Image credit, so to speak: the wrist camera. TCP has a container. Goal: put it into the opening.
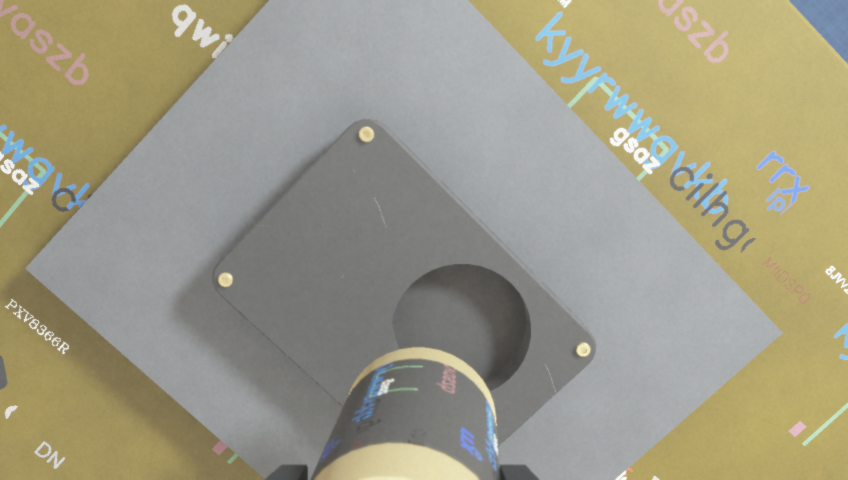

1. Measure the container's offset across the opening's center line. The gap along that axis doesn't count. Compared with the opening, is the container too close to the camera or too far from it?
Too far
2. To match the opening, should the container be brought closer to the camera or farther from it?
Closer
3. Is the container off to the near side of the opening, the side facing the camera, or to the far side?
far
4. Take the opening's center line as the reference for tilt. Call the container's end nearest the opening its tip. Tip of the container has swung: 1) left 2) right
2
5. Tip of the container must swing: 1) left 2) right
1
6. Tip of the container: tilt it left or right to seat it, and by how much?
Left by 4°
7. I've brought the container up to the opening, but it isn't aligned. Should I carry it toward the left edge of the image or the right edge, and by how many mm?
The right edge, 14 mm
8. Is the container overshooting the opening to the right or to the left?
left
